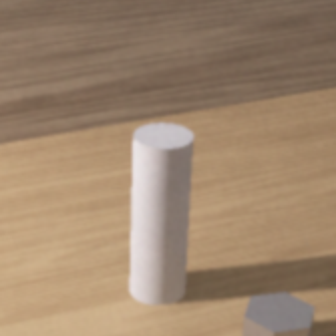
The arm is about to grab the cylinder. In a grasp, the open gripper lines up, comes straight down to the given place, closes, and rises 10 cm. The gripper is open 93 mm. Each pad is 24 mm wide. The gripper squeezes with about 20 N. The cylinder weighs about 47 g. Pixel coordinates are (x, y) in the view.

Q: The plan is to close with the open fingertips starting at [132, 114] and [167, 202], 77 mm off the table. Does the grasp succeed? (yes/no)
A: yes
